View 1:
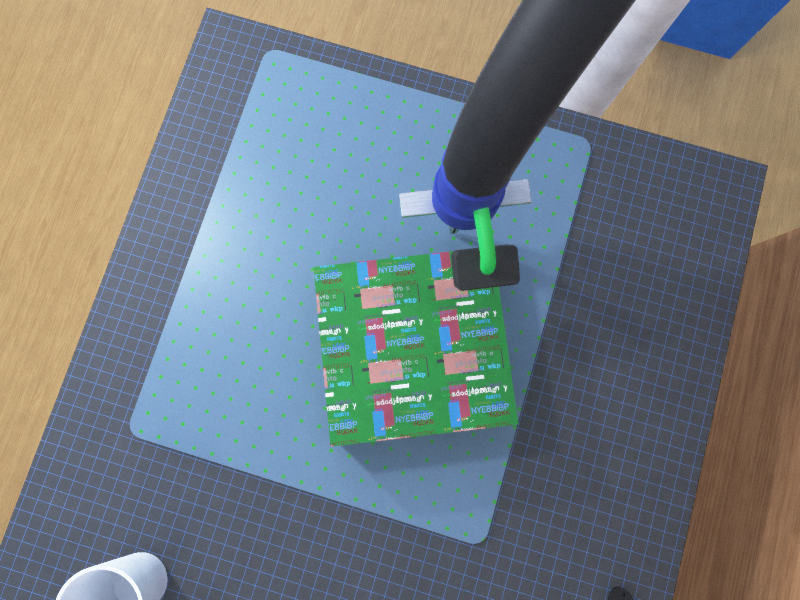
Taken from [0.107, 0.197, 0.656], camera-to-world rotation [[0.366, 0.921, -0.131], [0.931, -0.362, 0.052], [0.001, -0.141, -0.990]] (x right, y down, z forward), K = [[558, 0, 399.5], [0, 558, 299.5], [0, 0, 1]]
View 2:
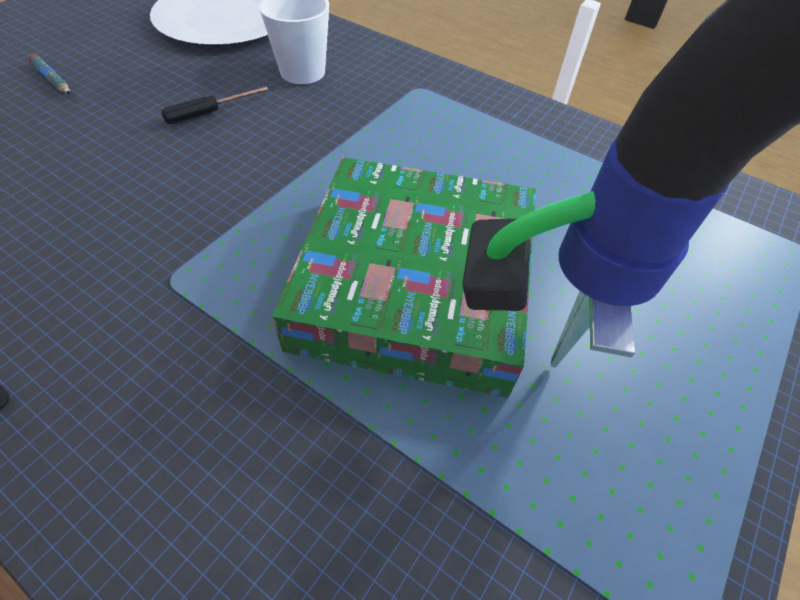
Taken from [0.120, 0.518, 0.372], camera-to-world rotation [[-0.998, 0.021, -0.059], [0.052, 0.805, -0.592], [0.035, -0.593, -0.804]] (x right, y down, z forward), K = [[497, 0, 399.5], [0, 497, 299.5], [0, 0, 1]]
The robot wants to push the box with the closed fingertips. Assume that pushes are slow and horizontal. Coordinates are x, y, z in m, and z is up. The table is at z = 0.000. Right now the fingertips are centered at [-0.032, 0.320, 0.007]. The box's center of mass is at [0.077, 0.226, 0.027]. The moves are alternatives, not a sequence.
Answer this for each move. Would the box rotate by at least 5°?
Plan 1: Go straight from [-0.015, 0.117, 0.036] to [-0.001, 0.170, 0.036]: Yes
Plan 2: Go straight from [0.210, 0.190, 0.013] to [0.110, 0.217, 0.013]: No
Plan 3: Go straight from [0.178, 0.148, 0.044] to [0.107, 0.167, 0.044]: Yes
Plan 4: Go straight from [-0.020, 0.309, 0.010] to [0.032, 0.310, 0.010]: Yes
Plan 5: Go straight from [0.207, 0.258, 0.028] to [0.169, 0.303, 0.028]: Yes
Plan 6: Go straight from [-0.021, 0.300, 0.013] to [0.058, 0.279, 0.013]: Yes
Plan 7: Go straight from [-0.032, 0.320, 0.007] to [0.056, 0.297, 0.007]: Yes
